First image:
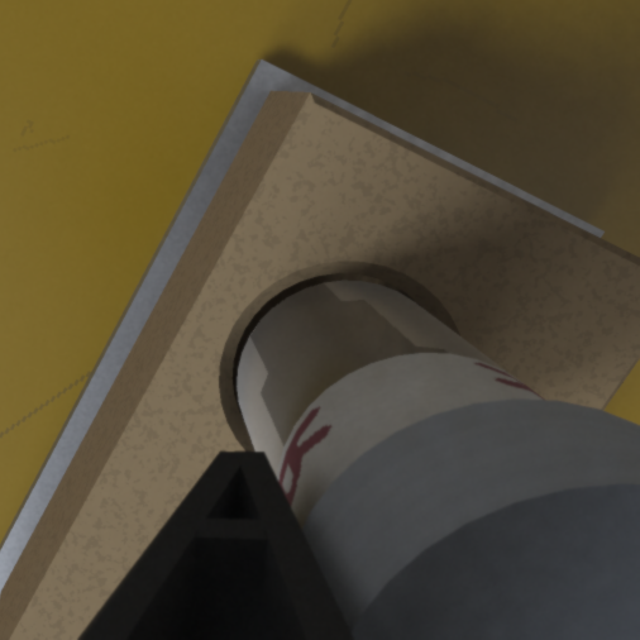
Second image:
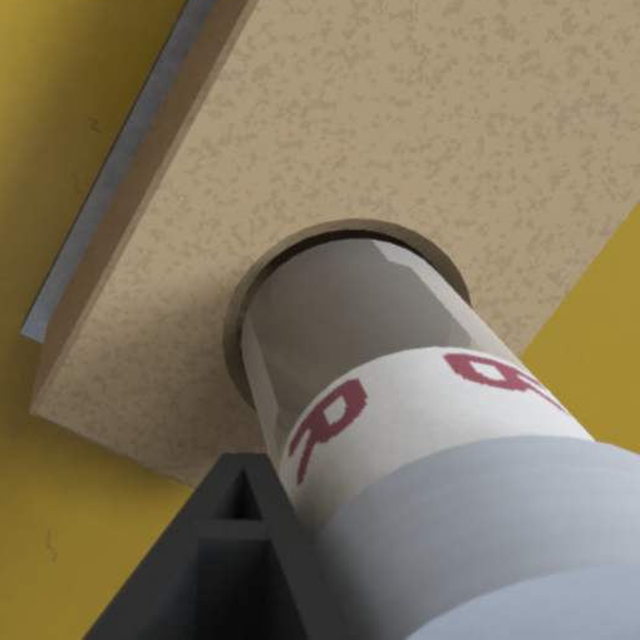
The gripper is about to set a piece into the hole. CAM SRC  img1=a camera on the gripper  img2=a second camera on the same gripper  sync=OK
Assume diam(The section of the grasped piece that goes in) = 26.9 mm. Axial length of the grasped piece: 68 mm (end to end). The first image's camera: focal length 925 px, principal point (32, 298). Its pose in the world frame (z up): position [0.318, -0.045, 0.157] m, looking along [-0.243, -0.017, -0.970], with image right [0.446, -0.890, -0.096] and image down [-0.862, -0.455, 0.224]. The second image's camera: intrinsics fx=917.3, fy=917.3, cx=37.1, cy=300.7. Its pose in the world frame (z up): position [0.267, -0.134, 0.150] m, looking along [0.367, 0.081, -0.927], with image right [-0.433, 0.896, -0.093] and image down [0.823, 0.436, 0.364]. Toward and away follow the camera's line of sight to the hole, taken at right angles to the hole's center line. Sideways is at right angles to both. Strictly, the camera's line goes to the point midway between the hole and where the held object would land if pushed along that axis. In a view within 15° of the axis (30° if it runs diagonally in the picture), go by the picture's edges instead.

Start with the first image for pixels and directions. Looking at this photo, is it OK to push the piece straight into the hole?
Yes. It's lined up and straight, so push it straight in.
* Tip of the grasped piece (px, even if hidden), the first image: (340, 379)
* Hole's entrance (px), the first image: (340, 379)
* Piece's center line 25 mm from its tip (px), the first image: (395, 454)
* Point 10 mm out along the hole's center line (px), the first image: (359, 405)
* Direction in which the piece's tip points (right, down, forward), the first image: [0.10, -0.22, 0.97]
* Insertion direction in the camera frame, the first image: [0.10, -0.22, 0.97]
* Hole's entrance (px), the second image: (345, 335)
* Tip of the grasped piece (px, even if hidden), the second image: (346, 335)
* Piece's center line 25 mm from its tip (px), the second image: (399, 431)
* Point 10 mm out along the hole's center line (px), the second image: (363, 368)
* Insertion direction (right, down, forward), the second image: [0.09, -0.36, 0.93]
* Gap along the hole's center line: 0 mm
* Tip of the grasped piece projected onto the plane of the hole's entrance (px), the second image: (345, 335)
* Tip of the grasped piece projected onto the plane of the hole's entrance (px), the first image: (340, 379)
